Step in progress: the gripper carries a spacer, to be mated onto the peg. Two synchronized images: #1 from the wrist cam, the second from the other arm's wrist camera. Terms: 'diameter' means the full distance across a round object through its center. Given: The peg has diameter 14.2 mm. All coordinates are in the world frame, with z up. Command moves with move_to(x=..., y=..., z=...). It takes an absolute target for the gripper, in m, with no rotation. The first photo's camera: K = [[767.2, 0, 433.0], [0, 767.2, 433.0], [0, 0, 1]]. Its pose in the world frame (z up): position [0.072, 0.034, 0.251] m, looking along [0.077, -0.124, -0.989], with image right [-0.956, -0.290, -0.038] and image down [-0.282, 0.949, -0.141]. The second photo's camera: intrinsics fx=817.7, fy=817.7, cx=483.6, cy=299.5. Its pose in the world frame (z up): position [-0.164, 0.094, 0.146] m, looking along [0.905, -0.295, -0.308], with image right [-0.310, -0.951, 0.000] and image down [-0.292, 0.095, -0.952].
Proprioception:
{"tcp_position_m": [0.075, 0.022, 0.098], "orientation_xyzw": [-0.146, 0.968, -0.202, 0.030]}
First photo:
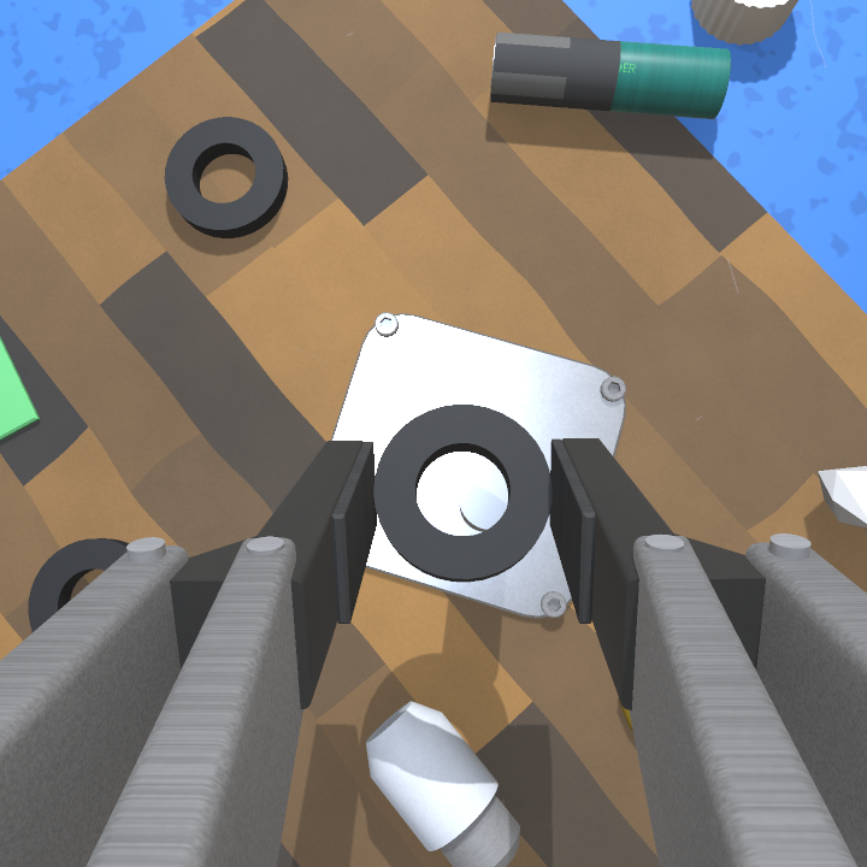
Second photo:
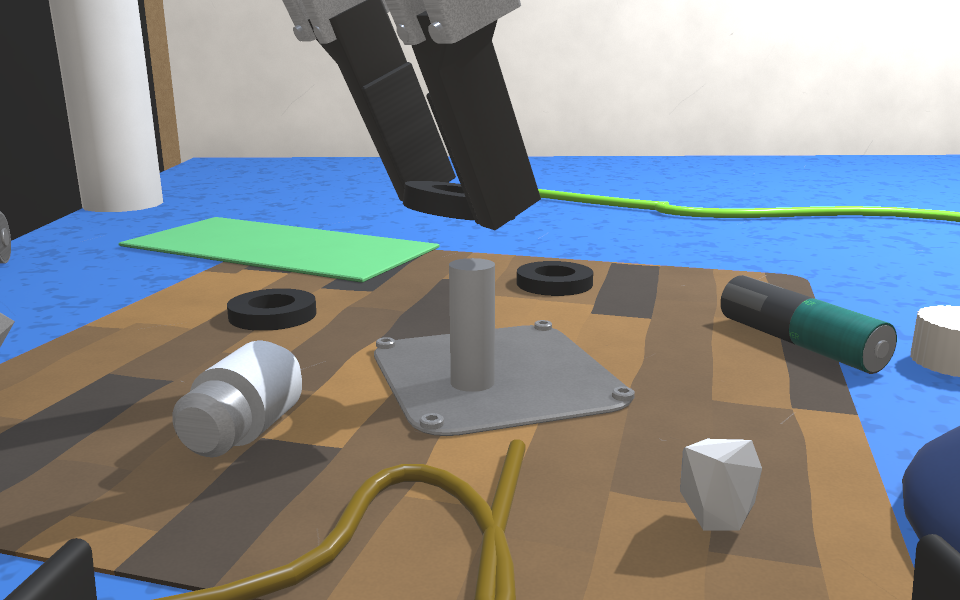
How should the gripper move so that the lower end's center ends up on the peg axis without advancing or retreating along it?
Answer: move_to(x=0.069, y=0.020, z=0.098)
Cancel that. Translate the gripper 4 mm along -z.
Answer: move_to(x=0.075, y=0.022, z=0.094)
